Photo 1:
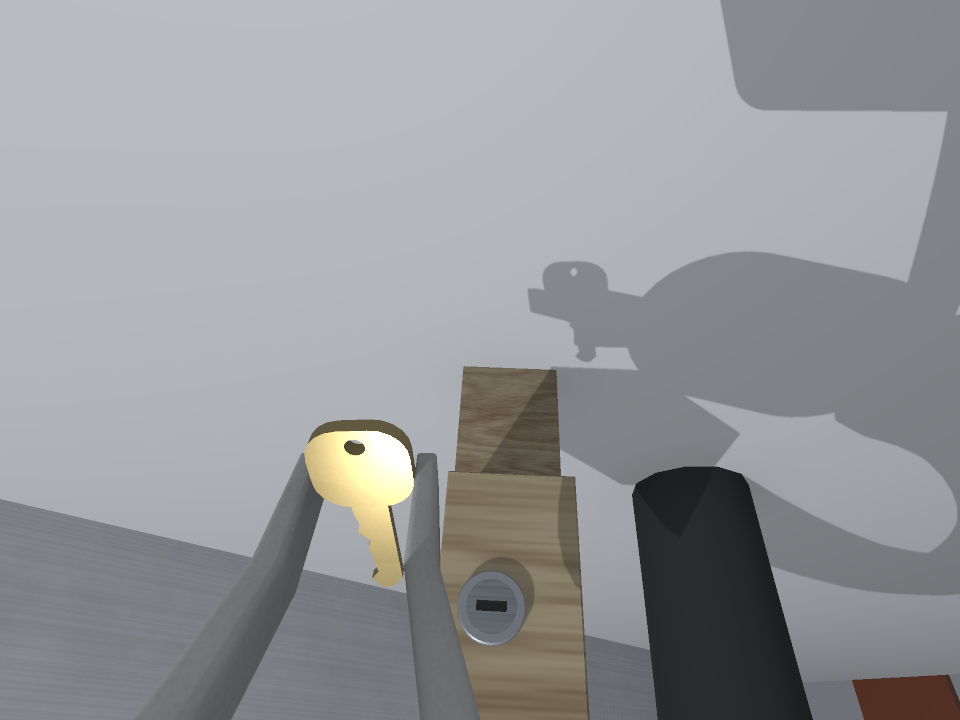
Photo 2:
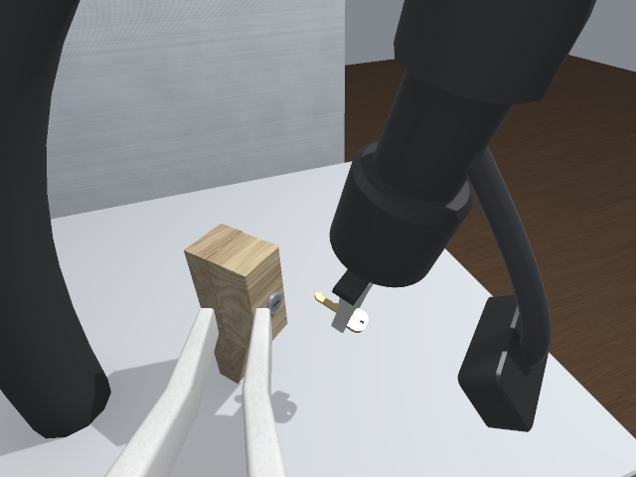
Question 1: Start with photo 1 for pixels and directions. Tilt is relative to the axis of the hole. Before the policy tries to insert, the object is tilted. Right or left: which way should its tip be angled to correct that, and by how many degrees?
Left, 3 degrees
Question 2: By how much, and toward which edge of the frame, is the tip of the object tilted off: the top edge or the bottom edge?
20° toward the bottom edge
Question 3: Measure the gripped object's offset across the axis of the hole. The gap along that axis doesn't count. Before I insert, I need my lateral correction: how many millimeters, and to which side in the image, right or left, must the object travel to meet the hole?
24.7 mm, right
